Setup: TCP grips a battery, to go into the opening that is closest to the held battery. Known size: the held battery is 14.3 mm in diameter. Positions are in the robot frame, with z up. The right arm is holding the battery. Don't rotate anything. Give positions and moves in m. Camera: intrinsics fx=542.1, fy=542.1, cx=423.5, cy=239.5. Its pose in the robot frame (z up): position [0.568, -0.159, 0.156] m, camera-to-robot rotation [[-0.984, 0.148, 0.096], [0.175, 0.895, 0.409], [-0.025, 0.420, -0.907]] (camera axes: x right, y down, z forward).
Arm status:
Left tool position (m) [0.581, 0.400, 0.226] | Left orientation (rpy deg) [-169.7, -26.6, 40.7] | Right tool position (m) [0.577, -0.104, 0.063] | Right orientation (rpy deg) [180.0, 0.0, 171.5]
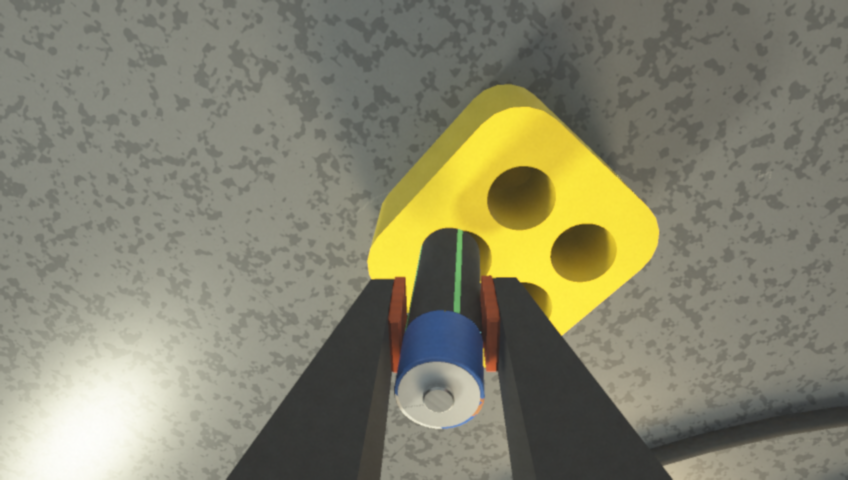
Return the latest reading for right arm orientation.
[180.0, 0.0, 171.5]
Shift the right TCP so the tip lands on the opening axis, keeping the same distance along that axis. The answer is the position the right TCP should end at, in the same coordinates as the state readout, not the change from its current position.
[0.575, -0.098, 0.063]
